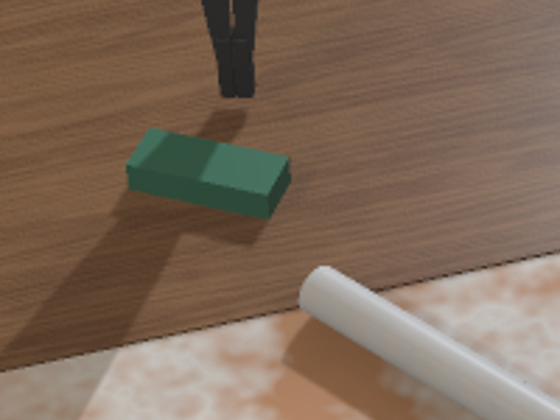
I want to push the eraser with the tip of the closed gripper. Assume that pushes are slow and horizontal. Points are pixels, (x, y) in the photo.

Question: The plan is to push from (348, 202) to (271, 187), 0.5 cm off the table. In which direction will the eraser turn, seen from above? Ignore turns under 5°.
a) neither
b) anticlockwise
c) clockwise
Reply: a
